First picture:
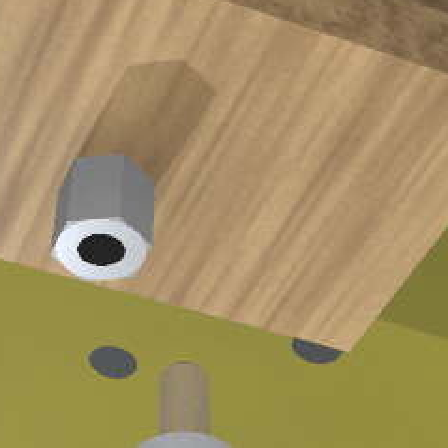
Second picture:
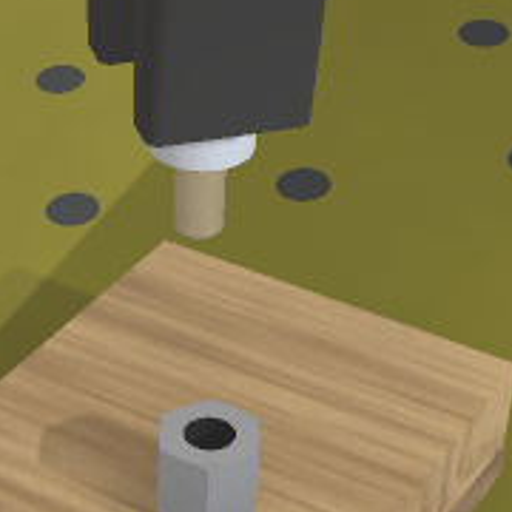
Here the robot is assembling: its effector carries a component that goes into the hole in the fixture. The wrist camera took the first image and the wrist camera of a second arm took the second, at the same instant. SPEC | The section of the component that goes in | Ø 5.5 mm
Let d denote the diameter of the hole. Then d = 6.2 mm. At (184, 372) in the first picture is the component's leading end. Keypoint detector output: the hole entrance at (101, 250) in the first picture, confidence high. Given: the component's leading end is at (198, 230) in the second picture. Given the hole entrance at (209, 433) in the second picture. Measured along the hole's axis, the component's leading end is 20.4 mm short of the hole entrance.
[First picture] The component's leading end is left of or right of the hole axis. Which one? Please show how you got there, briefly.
Tip at (184, 372), hole at (101, 250)
Gap along the axis ≈ 20.4 mm
Pushed straight in, it lands at (185, 230)
Its miss has a component of 83.4 px right
Scale that way ≈ 7.88 px/mm
Offset = 83.4 / 7.88 = 10.6 mm
Final answer: right
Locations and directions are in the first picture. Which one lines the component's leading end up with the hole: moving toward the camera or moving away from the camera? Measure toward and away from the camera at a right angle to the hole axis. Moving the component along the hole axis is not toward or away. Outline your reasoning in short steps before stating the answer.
The first picture: tip at (184, 372), hole at (101, 250)
The second picture: tip at (198, 230), hole at (209, 433)
Let g be the gap along the axis, d the offset away from the first picture's camera, and s the offset to the right in the first picture
s ≈ 10.6 mm
In the first picture it looks 12.4 mm out along the axis: 0.76 g + 0.65 d - 0.03 s = 12.4
In the second picture it looks -2.3 mm across the axis (right is positive): 0.98 d + 0.18 s = -2.3
Solving: g = 20.4 mm, d = -4.3 mm
Final answer: away
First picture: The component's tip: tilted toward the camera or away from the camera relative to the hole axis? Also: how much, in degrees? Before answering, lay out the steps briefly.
If it were straight, the component would be seen about 55° from end-on
It's seen about 55° from end-on
Its tail end leans 55 - 55 = 0°
Final answer: 0 degrees
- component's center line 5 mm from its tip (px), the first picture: (184, 412)
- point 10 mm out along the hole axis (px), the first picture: (95, 315)
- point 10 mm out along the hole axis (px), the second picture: (212, 364)
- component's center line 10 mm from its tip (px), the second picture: (201, 152)
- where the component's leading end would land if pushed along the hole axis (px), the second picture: (193, 374)
